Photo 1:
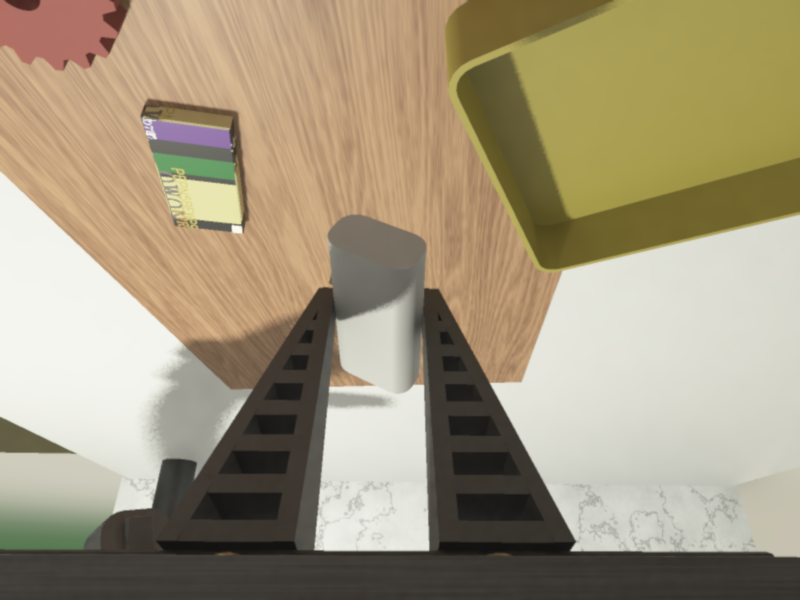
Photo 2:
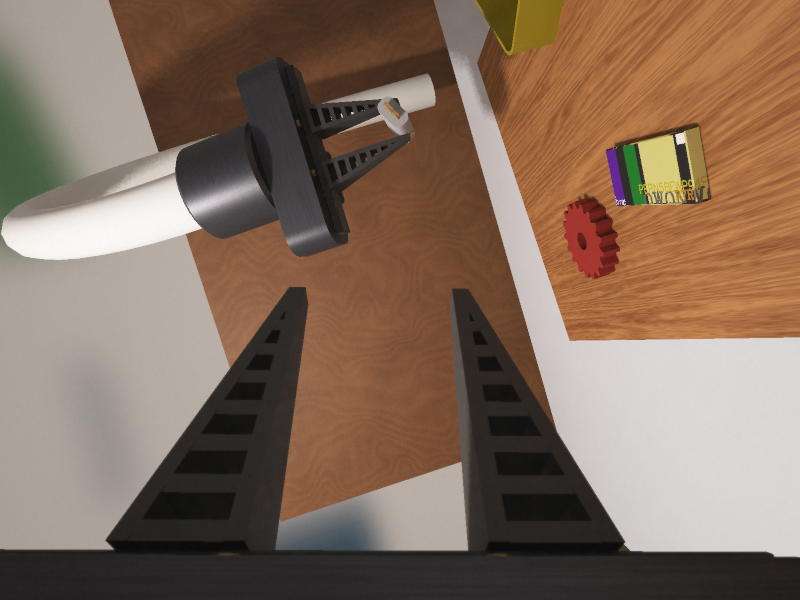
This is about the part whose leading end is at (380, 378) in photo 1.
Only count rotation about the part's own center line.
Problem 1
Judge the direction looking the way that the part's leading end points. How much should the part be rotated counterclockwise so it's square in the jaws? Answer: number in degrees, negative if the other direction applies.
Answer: 29
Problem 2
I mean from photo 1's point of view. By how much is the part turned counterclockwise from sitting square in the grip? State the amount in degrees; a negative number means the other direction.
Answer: -29
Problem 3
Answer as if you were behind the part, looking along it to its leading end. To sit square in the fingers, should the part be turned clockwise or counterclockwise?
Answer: counterclockwise
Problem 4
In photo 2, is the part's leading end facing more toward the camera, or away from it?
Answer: toward
